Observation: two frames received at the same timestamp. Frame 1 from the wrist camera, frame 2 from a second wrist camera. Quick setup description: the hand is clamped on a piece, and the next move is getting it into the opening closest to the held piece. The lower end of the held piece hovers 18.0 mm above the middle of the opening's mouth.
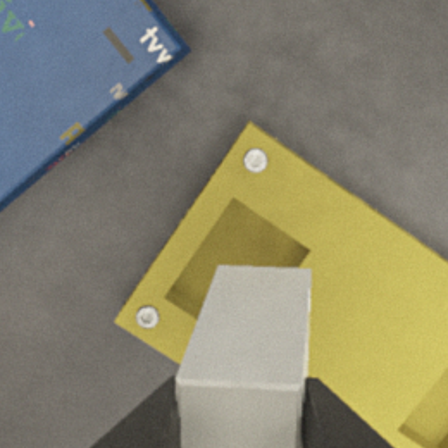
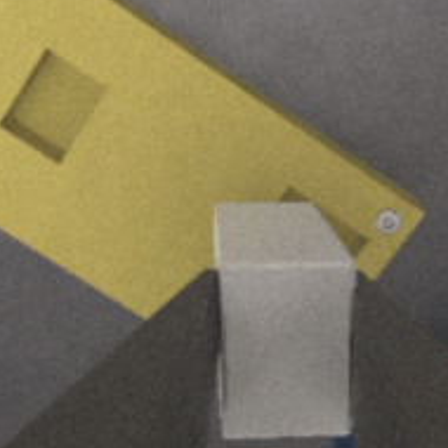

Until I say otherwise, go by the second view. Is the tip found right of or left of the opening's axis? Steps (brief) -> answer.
Tip at (263, 266), opening at (292, 263)
Gap along the axis ≈ 18.0 mm
Pushed straight in, it lands at (265, 236)
Its miss has a component of 27.9 px left
Scale that way ≈ 4.73 px/mm
Offset = 27.9 / 4.73 = 5.9 mm
=> Left
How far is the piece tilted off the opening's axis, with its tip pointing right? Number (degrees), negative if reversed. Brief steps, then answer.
Tip at (263, 266)
30 mm back along its center line: (276, 311)
If it were straight, that would be at (258, 332)
The difference has a component of 17.4 px right
At about 6.27 px/mm, that's 17.4 / 6.27 = 2.8 mm
Its back end leans asin(2.8 / 30) = 5° that way, so its tip points left
=> -5
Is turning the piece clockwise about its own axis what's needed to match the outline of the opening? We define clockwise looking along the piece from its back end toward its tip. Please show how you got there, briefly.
Across its tip, its midline runs from (218, 267) to (306, 265)
Matched to the opening, that would run from (226, 242) to (299, 290)
So it's rolled about 34° counterclockwise
=> Yes
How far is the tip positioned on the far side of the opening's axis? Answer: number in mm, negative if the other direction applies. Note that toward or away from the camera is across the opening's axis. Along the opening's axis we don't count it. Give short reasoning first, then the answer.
The second view: tip at (263, 266), opening at (292, 263)
The first view: tip at (264, 324), opening at (236, 274)
Let g be the gap along the axis, d the offset away from the second view's camera, and s the offset to the right in the second view
s ≈ -5.9 mm
In the second view it looks 0.5 mm out along the axis: 0.34 g + 0.94 d + 0.04 s = 0.5
In the first view it looks 9.8 mm out along the axis: 0.24 g - 0.97 d + 0.03 s = 9.8
Solving: g = 18.2 mm, d = -5.8 mm
=> -5.8
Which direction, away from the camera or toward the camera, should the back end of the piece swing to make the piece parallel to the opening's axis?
Away
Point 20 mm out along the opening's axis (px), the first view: (235, 298)
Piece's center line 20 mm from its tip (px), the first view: (255, 368)
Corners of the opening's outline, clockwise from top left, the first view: (233, 196), (311, 250), (240, 348), (163, 297)
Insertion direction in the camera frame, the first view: [0.00, -0.27, 0.96]
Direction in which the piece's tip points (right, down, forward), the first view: [0.10, -0.38, 0.92]
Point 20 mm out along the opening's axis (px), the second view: (293, 299)
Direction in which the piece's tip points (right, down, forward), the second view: [-0.09, -0.15, 0.98]
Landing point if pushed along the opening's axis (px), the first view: (262, 300)
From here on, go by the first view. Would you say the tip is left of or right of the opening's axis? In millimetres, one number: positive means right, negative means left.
5.8
